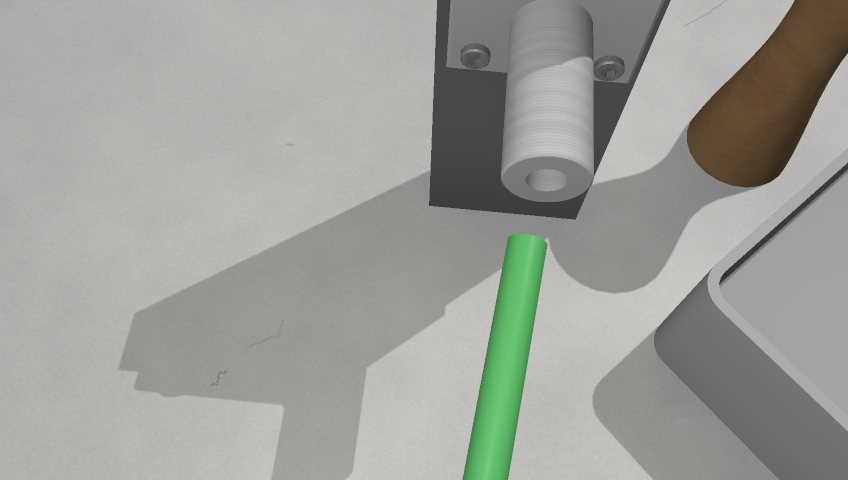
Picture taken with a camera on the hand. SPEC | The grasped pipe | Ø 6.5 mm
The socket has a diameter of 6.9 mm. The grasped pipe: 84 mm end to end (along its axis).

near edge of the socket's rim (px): [547, 169]
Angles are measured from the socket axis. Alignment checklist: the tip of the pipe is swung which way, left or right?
right
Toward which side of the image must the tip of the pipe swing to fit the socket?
Left
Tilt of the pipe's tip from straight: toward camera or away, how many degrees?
Toward, 5°
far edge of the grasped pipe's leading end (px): [527, 249]
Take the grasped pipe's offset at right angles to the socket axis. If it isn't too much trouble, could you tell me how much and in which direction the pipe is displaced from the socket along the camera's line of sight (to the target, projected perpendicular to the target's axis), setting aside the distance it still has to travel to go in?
5.6 mm away from the camera
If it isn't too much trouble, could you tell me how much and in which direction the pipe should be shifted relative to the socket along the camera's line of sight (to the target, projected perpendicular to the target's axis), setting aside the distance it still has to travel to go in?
5.6 mm toward the camera
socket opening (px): [546, 180]
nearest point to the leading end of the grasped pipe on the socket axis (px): [545, 226]
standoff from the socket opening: 0.0085 m
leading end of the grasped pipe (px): [527, 242]
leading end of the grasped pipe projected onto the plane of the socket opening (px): [529, 197]
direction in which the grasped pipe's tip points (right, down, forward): [0.21, -0.92, 0.34]
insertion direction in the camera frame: [0.09, -0.90, 0.44]
